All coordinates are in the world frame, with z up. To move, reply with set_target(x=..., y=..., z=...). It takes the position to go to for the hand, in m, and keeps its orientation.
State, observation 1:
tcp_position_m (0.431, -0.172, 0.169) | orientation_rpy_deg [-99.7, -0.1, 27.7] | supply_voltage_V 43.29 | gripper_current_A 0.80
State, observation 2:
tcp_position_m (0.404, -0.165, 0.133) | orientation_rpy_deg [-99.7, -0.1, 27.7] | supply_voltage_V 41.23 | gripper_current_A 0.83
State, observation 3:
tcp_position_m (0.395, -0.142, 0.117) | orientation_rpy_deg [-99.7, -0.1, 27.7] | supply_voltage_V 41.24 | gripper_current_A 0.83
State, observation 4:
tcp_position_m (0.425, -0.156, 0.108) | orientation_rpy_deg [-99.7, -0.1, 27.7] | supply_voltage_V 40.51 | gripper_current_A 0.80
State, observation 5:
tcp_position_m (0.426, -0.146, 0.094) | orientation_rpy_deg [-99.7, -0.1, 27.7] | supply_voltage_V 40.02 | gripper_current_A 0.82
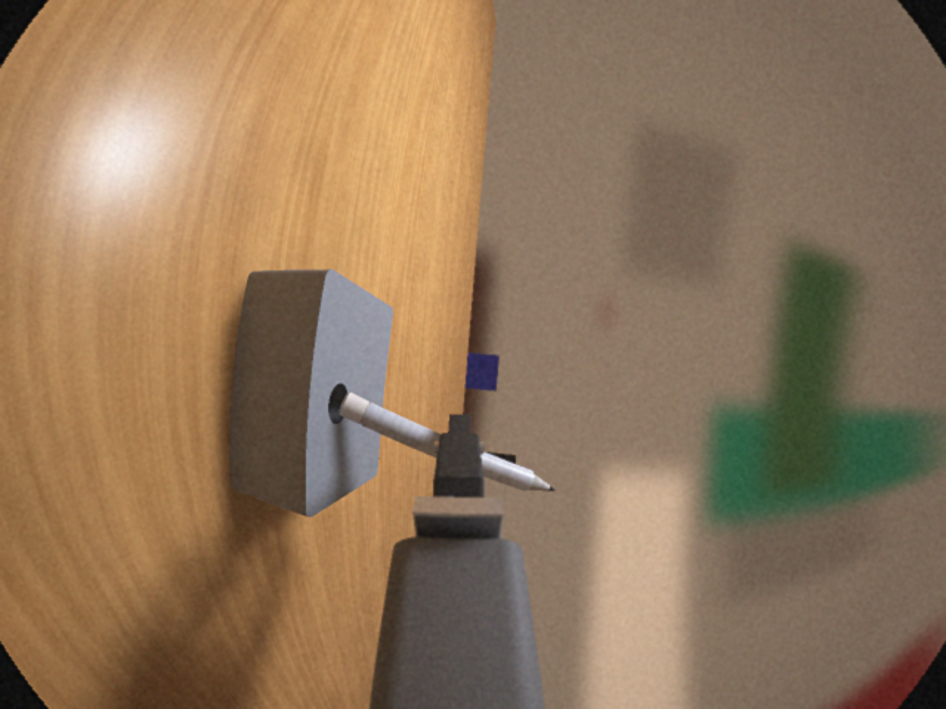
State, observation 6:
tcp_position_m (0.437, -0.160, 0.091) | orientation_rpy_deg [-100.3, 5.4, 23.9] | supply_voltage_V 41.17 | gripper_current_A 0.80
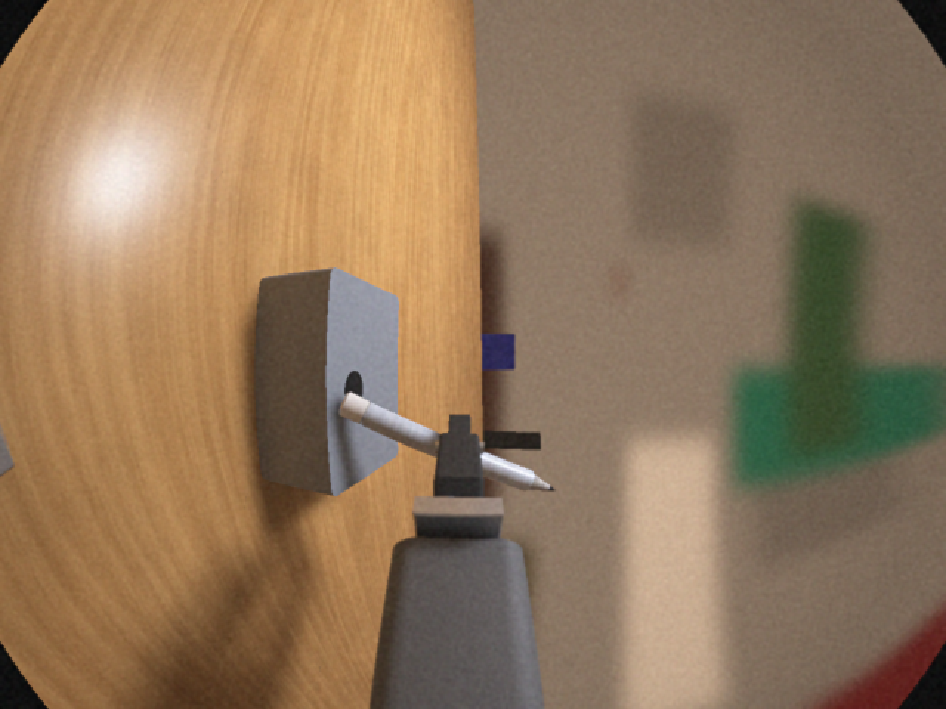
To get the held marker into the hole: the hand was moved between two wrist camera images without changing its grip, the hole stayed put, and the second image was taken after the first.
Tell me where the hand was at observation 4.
(0.425, -0.156, 0.108)
